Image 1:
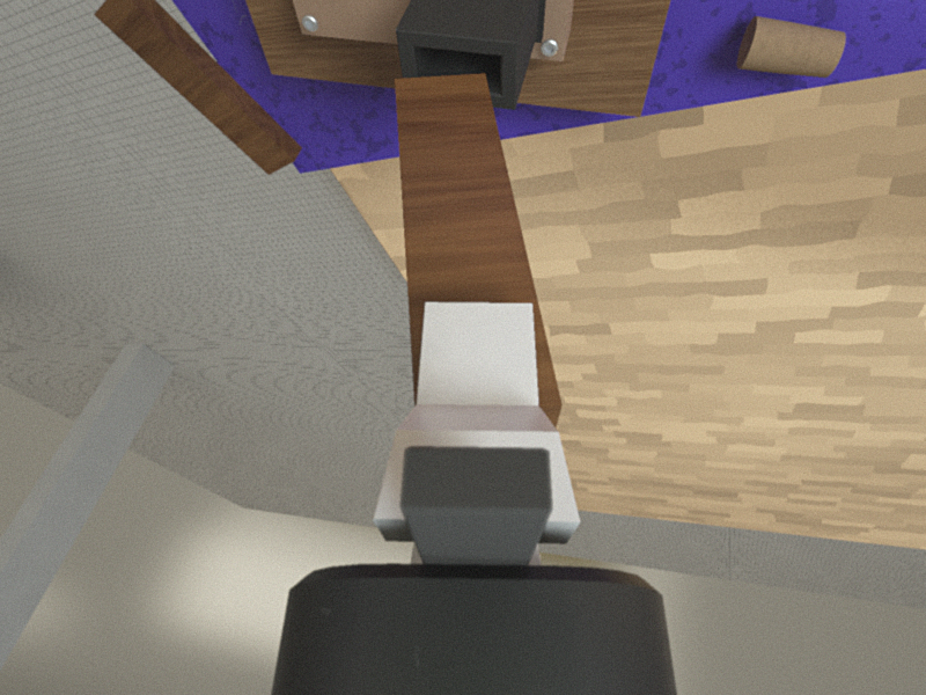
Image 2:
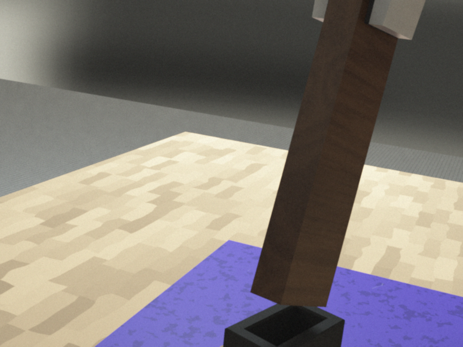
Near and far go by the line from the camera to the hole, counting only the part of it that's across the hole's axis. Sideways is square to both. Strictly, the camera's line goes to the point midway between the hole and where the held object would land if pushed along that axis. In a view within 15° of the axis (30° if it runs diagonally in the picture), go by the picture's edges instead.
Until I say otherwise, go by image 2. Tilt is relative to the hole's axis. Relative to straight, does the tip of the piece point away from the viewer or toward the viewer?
toward
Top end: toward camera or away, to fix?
toward
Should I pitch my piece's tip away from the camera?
Yes.
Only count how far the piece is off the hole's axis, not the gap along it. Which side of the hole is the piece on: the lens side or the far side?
the lens side
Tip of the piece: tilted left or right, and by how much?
Left by 8°
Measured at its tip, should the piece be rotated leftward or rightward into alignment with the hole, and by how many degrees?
Rightward, 8°
